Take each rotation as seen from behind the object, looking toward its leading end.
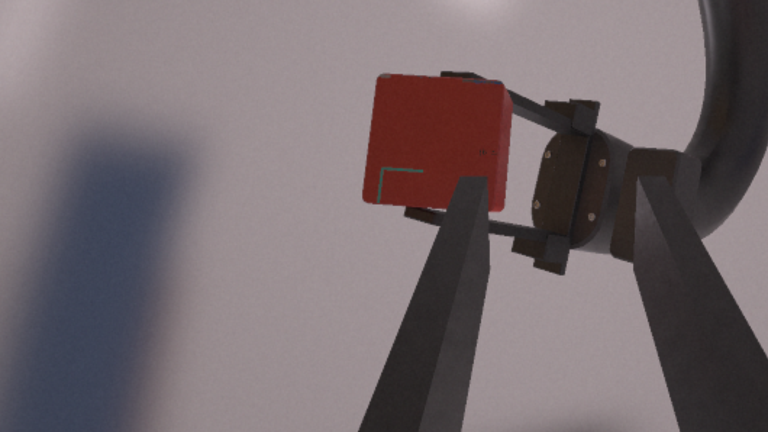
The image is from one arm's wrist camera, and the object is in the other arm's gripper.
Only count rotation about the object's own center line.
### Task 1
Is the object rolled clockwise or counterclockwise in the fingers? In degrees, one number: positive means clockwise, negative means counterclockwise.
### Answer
8
